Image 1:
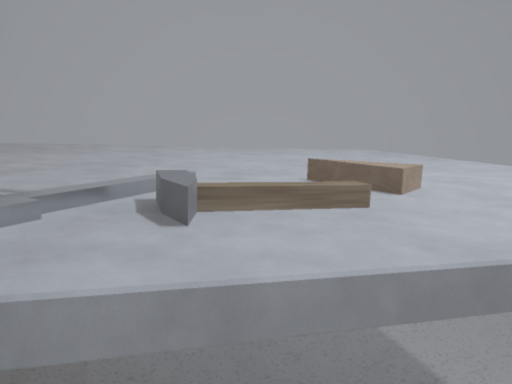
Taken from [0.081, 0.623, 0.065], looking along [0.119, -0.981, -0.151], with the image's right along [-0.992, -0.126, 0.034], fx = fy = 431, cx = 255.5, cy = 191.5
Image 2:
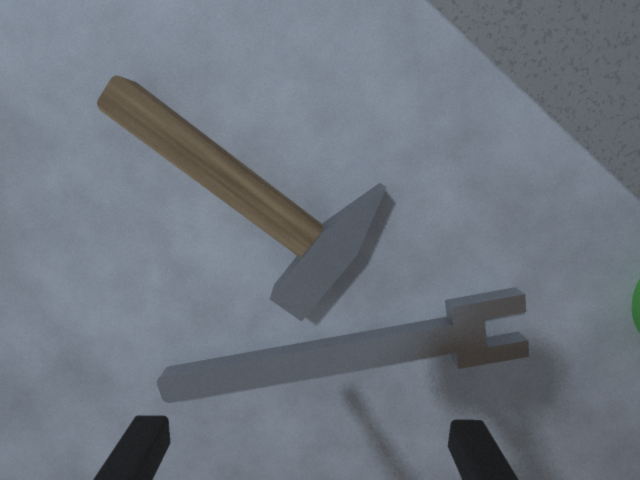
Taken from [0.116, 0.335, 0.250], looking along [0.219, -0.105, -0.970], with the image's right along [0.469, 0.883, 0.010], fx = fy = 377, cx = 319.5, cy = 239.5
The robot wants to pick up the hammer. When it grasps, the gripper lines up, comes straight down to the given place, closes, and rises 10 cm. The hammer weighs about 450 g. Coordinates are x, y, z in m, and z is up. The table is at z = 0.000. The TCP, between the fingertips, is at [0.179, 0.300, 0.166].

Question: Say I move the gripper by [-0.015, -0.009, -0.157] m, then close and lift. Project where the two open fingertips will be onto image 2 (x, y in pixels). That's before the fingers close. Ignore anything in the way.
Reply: [235, 243] and [345, 245]

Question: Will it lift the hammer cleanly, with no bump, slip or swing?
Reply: No

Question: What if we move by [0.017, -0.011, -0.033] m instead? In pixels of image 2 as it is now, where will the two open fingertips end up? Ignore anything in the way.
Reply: [205, 411] and [408, 413]

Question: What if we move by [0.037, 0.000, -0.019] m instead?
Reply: [254, 472] and [473, 474]
